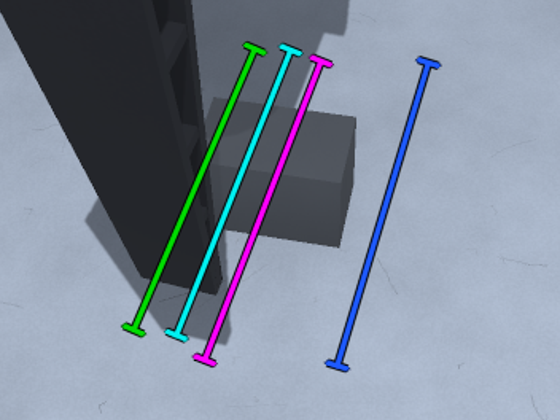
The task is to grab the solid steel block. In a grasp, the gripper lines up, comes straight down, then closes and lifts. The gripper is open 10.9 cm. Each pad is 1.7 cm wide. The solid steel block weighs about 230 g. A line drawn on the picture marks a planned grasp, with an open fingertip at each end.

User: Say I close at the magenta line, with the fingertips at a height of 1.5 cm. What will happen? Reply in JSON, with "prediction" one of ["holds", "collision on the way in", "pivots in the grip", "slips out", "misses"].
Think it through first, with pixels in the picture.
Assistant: Open fingertips: (204, 360) and (321, 61)
Way in: clear.
The fingers overlap it by 1.5 cm from their tips.
Width at the pads: 2.3 cm
Once gripped, the pads press on it head-on.
Weight: about 230 g
Center of mass: (277, 173), 0.1 cm horizontally from the middle of where it's gripped
The pads can hold that.
Answer: {"prediction": "holds"}
